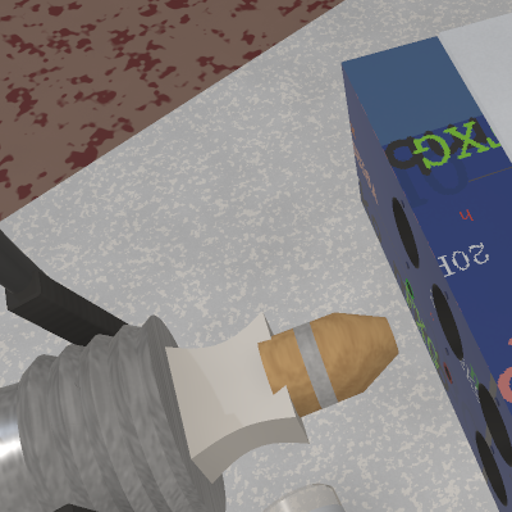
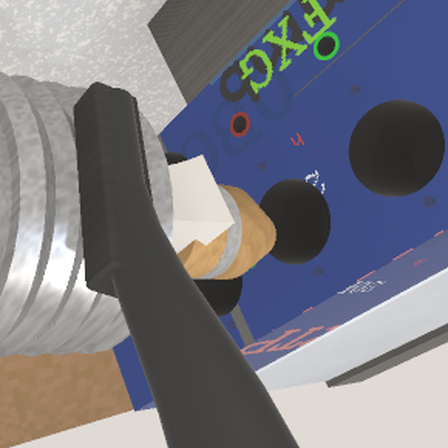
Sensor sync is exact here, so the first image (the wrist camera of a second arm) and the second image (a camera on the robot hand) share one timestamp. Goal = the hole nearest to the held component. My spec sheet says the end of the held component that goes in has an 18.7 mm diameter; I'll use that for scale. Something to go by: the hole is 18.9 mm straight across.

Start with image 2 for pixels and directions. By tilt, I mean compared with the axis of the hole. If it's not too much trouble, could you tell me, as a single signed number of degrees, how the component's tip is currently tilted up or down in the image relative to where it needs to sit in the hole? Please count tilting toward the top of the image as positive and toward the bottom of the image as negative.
-3°
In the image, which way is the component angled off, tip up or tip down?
Tip down
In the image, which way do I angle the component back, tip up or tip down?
Tip up
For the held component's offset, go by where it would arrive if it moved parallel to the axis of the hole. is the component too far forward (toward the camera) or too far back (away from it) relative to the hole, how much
too far forward, 1.9 mm
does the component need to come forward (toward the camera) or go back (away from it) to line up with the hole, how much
back, 1.9 mm
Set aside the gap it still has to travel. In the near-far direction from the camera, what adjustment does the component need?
Move it farther from the camera.
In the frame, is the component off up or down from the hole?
down
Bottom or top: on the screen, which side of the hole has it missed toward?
bottom
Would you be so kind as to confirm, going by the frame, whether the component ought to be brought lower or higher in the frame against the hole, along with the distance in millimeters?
Higher, 3.0 mm
